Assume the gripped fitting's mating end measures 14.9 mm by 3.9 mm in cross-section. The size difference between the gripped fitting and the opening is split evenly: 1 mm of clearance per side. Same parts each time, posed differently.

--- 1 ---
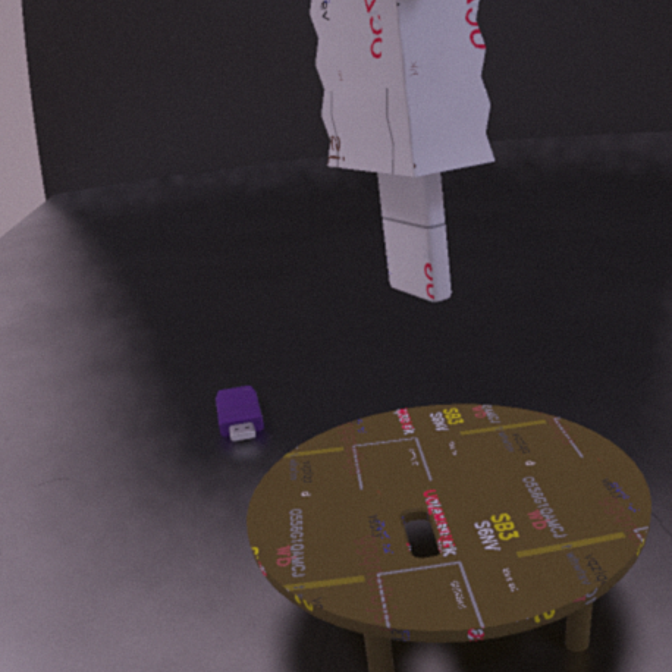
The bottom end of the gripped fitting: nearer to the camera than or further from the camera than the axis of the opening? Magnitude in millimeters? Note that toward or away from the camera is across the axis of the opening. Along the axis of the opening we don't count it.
Nearer, 1 mm
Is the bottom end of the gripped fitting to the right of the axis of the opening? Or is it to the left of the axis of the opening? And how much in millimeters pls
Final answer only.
Right, 3 mm
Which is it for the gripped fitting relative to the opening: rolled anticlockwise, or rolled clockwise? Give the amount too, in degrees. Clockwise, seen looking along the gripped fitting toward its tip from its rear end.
Anticlockwise, 25.5°
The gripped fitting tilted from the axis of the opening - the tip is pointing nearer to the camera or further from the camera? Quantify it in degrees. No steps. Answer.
Further, 0.4°
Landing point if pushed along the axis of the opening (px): (435, 533)

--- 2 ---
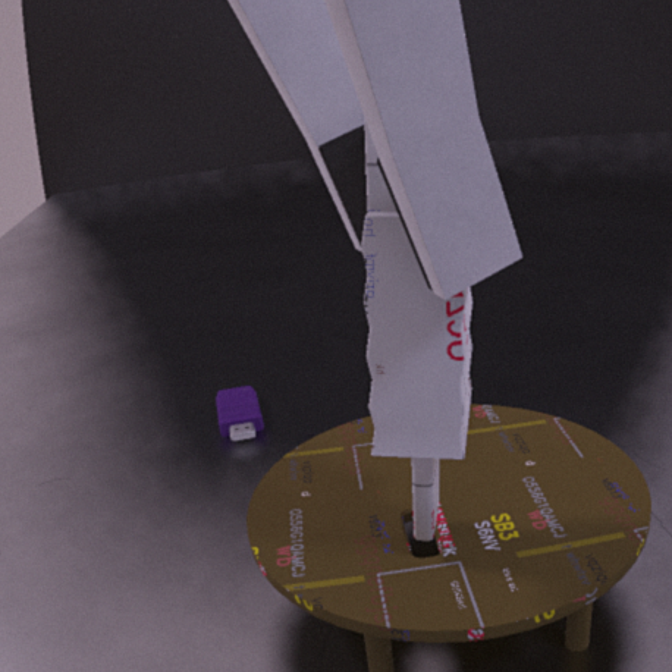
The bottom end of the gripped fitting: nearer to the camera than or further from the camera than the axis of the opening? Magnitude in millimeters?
Nearer, 3 mm
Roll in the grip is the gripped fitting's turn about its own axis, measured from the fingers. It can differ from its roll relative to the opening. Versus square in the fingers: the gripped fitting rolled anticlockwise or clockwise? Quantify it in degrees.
Clockwise, 29.3°
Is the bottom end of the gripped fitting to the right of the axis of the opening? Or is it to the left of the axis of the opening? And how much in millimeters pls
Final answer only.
Right, 1 mm
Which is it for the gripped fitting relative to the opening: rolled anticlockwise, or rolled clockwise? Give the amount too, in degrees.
Clockwise, 15.6°
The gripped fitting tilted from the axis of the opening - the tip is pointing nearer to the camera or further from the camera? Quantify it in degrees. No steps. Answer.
Further, 1.4°
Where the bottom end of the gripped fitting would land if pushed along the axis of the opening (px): (428, 538)

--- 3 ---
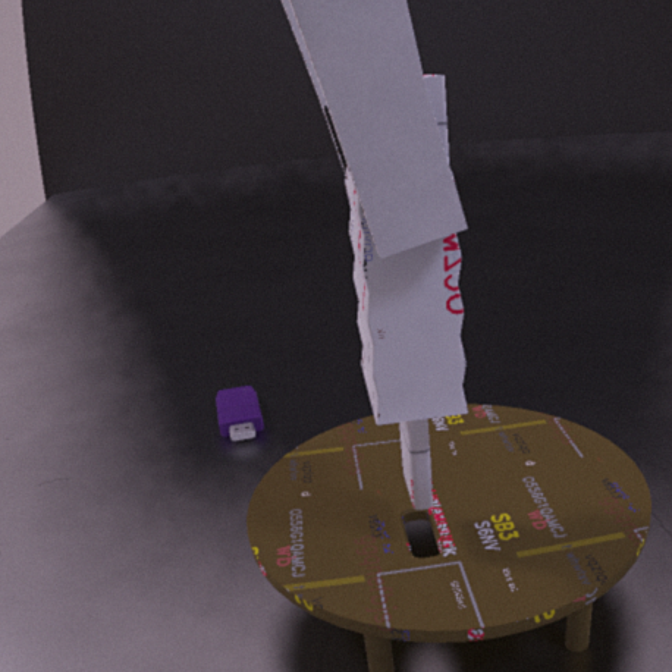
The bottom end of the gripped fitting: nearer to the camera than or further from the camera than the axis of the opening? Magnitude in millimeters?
0 mm
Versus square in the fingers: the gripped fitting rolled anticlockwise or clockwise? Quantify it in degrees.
0.0°
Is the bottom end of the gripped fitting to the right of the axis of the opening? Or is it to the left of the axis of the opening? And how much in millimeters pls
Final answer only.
0 mm
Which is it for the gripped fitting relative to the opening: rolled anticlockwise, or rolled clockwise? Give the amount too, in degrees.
0.0°
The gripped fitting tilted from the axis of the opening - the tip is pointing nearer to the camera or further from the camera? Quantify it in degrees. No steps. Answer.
0.0°
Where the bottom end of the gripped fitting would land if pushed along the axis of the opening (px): (421, 531)

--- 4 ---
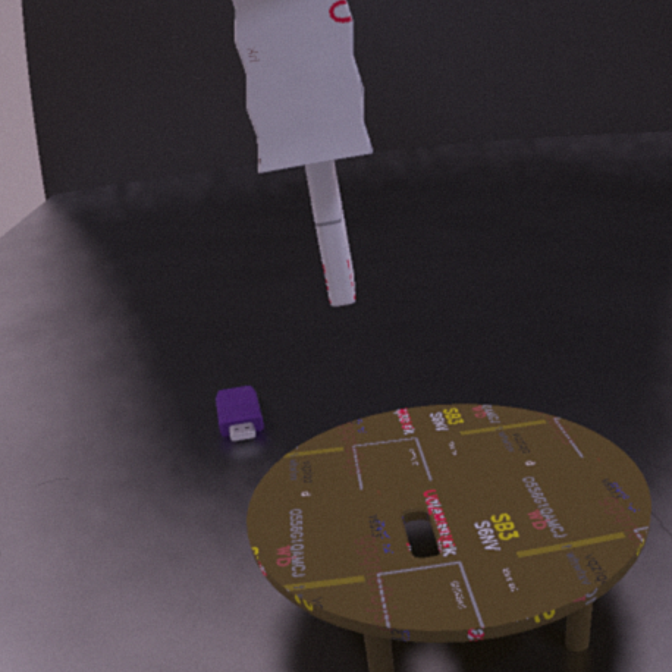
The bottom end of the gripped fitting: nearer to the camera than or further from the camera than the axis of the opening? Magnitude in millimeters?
Nearer, 12 mm
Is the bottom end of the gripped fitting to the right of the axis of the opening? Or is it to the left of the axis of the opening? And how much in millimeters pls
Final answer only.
Left, 10 mm
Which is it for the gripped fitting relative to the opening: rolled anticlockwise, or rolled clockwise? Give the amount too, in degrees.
Clockwise, 3.5°
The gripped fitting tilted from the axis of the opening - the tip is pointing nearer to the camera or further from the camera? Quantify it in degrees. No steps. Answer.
Further, 0.5°
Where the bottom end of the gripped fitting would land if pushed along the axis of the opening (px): (373, 571)

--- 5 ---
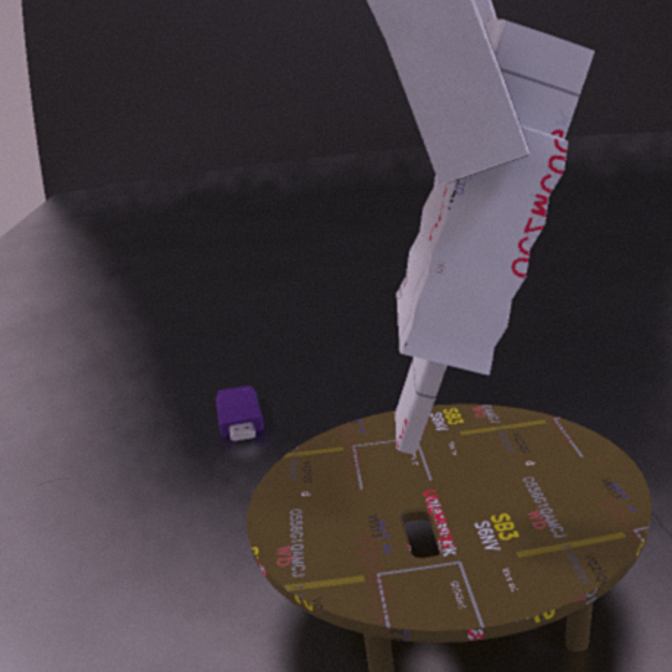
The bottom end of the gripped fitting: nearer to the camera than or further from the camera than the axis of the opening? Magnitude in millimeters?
Further, 4 mm
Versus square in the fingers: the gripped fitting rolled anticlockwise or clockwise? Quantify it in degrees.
Anticlockwise, 18.4°
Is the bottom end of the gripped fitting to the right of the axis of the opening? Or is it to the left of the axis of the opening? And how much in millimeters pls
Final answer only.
Left, 2 mm
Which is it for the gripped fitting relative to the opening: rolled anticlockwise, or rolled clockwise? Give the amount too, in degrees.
Clockwise, 6.2°
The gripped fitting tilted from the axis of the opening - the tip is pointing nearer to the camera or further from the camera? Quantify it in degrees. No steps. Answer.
Further, 3.9°
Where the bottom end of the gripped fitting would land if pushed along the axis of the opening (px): (412, 522)

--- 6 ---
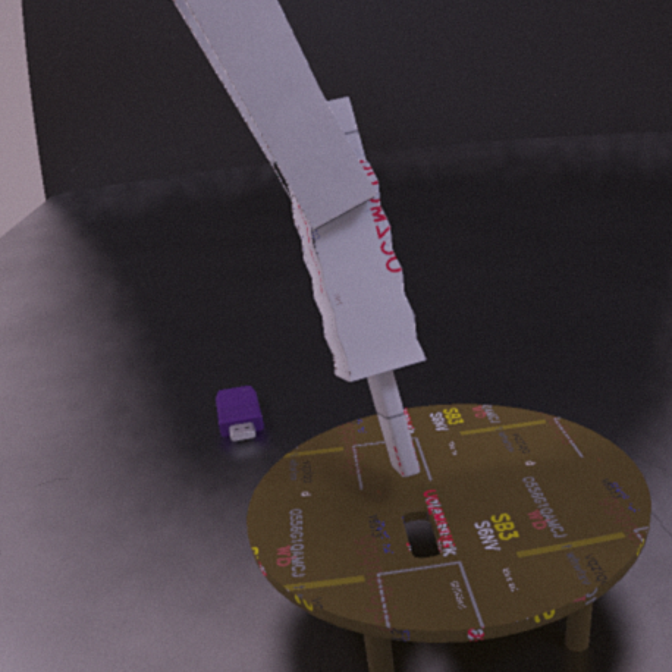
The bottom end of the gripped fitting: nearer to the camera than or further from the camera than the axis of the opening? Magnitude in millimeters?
Further, 14 mm
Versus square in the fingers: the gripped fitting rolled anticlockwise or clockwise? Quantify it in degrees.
Anticlockwise, 6.0°
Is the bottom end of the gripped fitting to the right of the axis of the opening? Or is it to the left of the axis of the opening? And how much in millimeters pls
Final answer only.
Left, 2 mm
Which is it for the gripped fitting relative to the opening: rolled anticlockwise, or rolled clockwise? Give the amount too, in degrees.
Anticlockwise, 6.0°
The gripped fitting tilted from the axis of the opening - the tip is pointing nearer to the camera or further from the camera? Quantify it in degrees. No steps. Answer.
Nearer, 17.8°
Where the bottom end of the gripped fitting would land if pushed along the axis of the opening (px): (408, 497)
